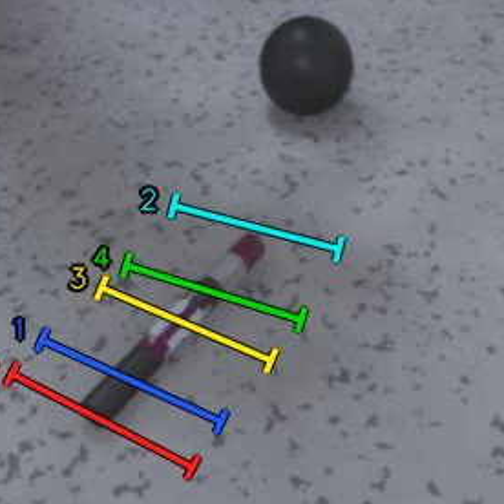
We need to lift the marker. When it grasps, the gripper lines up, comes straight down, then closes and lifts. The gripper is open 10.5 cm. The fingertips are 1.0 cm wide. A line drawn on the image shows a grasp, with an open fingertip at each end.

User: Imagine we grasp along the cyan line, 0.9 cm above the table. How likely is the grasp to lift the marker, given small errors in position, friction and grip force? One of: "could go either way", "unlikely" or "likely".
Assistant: unlikely
